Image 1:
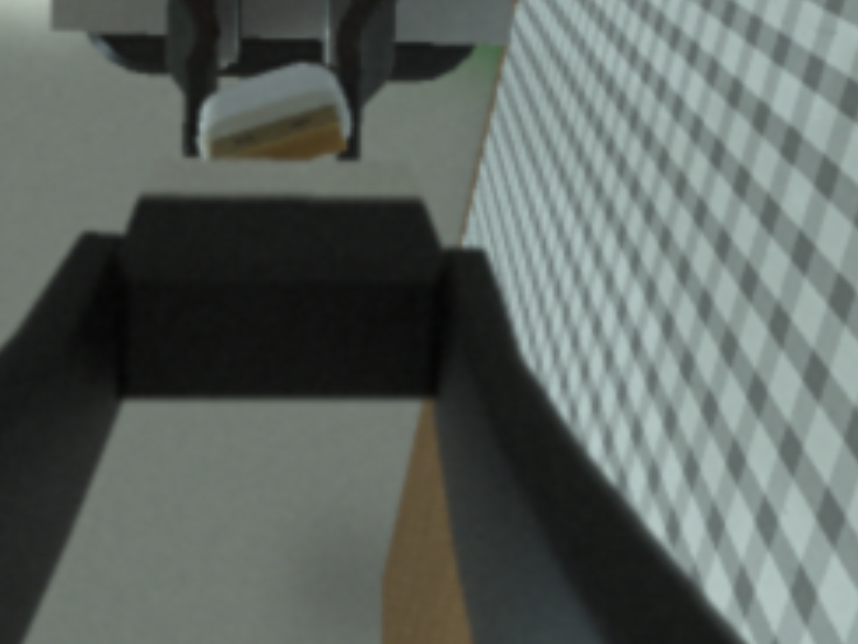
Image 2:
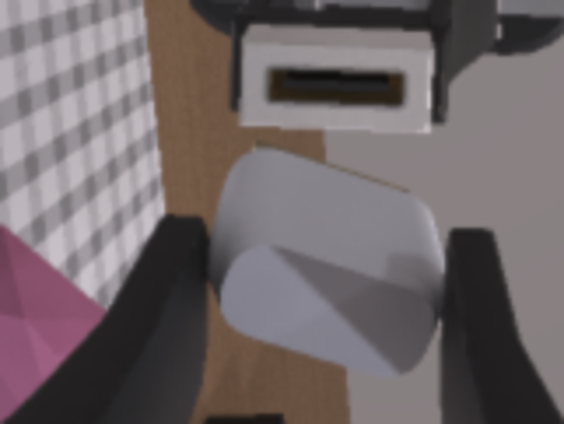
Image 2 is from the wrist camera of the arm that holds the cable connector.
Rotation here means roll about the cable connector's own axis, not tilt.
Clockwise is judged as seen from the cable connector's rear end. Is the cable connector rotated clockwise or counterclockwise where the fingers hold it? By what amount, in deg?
clockwise, 18 degrees
